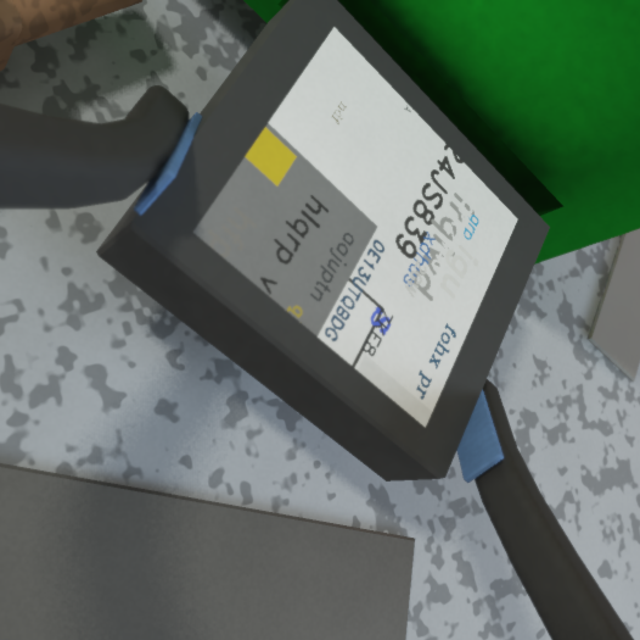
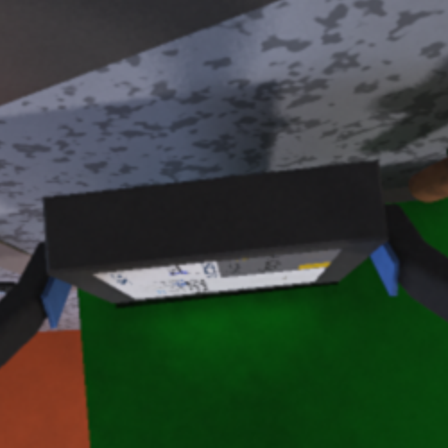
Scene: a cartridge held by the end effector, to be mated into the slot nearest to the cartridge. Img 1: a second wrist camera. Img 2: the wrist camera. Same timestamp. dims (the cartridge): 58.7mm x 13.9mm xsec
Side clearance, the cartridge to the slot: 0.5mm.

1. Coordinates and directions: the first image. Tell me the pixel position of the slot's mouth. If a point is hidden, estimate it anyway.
(425, 108)
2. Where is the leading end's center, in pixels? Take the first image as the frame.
(415, 125)
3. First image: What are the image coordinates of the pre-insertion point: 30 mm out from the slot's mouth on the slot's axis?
(355, 232)
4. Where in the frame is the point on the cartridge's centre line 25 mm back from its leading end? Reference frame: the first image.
(356, 230)
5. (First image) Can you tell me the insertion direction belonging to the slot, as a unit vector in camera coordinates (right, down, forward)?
[0.43, -0.79, 0.43]
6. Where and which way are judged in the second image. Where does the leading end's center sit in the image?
(222, 265)
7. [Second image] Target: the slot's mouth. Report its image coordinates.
(223, 269)
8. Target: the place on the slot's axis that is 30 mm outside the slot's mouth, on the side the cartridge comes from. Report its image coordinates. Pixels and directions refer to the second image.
(217, 247)
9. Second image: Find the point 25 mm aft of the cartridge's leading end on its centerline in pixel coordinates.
(217, 248)
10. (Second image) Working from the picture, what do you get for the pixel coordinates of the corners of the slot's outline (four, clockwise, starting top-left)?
(111, 254), (332, 229), (339, 284), (116, 308)
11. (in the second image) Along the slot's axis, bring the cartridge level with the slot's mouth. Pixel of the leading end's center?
(222, 268)
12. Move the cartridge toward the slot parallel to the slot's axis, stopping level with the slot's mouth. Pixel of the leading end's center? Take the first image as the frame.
(424, 109)
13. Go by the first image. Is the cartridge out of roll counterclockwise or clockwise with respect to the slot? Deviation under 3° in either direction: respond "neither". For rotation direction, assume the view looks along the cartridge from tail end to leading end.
neither
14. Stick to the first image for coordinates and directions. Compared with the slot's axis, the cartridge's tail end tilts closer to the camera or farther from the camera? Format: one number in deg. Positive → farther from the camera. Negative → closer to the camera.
0
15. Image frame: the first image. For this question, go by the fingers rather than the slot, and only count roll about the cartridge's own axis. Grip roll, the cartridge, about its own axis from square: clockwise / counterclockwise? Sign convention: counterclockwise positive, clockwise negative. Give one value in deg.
0
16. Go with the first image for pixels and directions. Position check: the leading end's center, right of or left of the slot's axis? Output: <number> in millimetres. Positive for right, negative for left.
0.0
